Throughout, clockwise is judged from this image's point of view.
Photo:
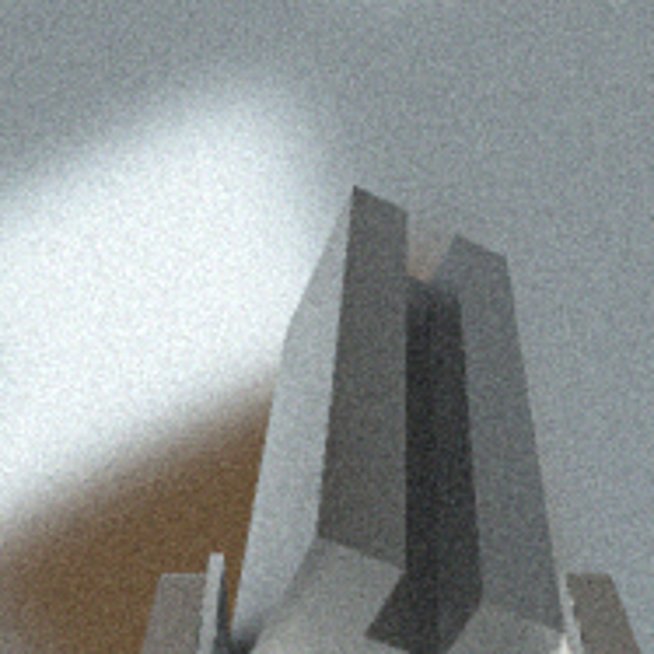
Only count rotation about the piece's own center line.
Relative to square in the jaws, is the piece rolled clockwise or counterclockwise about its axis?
clockwise
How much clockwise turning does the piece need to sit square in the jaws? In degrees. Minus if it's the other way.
-24.2
